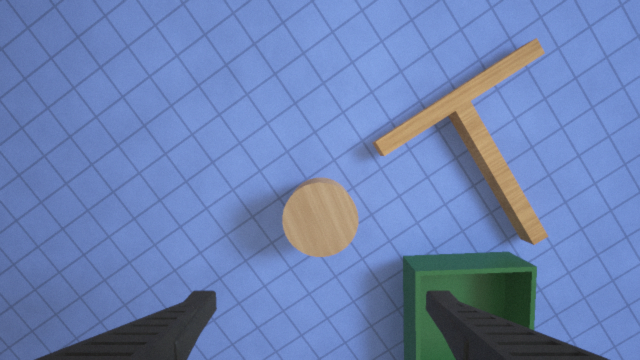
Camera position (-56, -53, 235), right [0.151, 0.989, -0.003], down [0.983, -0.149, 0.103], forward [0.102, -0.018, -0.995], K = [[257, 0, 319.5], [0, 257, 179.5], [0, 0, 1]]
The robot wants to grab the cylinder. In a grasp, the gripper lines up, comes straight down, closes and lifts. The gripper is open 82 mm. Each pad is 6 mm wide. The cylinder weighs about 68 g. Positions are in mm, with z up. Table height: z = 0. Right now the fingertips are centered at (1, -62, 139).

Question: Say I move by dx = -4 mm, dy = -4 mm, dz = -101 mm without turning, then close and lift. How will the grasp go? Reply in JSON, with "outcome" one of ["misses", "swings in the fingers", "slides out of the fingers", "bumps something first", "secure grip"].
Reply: {"outcome": "secure grip"}

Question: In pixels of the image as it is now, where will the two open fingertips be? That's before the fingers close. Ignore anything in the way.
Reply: (262, 222) and (367, 222)

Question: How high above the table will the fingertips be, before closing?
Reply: 38 mm
